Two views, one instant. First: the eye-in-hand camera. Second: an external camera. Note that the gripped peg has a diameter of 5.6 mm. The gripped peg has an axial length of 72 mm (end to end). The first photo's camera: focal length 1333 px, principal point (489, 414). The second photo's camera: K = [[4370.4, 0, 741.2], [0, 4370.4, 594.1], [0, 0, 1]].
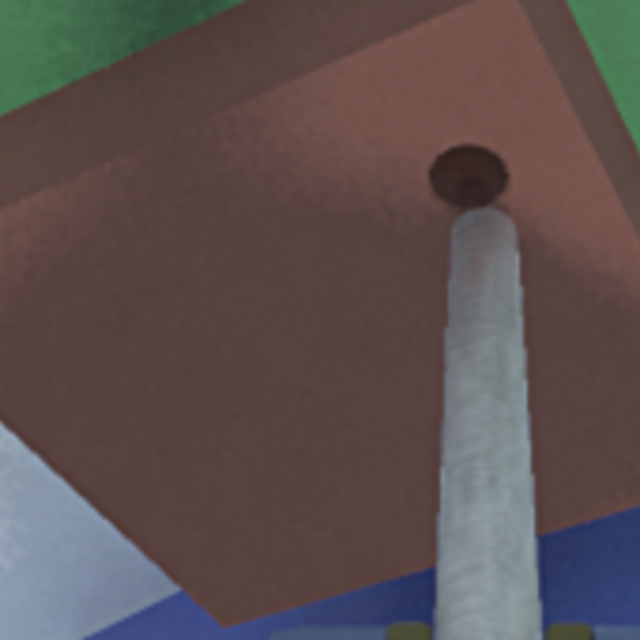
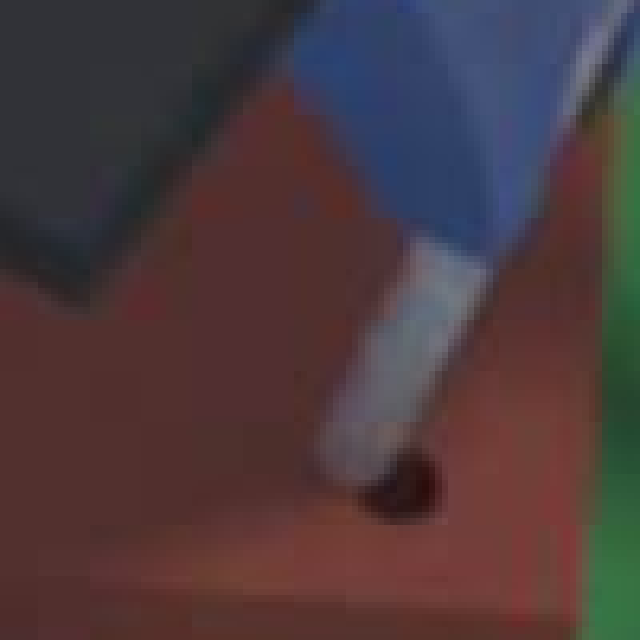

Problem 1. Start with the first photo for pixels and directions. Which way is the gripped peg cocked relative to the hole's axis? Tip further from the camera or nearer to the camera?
further
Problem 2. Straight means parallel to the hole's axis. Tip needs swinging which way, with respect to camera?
Toward the camera.
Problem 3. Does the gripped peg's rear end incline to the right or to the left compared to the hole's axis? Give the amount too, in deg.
0 degrees
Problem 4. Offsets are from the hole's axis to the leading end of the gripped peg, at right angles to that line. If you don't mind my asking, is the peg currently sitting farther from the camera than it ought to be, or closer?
farther
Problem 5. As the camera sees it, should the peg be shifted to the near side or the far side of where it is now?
the near side
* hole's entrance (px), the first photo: (468, 180)
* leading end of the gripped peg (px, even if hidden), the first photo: (484, 235)
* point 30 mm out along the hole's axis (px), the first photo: (463, 445)
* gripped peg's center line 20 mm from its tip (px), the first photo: (485, 353)
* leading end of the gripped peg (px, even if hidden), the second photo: (351, 456)
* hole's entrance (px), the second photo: (399, 484)
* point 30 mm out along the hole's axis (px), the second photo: (403, 262)
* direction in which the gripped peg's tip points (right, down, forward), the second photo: [-0.28, 0.38, 0.88]
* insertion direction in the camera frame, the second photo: [-0.08, 0.50, 0.86]
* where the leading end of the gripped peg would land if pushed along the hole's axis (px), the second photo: (351, 476)
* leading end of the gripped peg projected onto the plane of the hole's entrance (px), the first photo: (484, 213)
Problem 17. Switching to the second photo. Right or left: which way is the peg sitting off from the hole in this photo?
left
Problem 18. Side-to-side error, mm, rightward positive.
-3.7 mm
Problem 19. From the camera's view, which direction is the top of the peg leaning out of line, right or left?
Right
